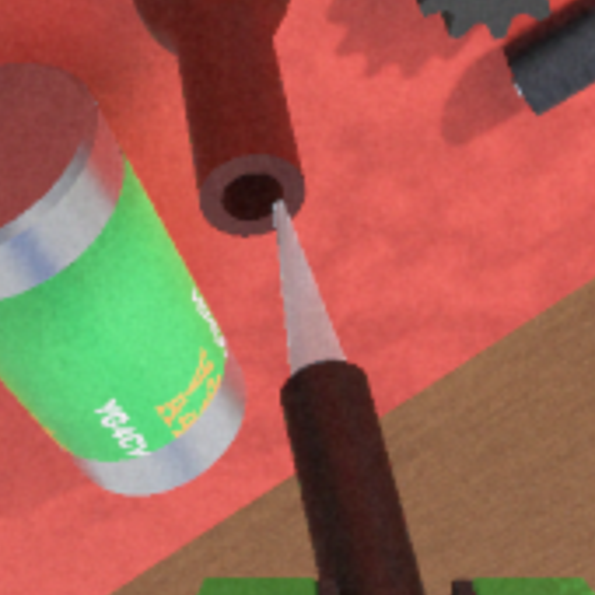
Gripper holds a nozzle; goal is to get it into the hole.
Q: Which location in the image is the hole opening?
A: (252, 197)

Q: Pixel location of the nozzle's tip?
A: (278, 205)

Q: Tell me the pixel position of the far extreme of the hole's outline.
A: (257, 220)

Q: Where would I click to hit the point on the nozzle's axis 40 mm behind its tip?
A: (352, 508)

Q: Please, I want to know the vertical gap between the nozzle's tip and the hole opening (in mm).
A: 1.3 mm

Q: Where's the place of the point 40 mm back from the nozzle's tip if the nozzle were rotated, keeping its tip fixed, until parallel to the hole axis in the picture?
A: (340, 510)

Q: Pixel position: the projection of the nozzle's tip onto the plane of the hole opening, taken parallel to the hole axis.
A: (277, 196)

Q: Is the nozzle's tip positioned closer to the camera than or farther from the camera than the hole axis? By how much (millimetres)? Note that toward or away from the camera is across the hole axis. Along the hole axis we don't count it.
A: Farther, 0.7 mm

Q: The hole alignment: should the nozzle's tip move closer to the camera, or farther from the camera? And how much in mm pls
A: Closer, 0.7 mm

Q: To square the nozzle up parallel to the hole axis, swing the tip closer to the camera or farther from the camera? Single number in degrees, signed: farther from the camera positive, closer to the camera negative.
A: 0

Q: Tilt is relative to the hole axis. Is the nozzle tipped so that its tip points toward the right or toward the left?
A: Its tip points toward the left.

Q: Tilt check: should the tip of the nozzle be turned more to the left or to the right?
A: right

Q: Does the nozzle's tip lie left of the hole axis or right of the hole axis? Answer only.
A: Right
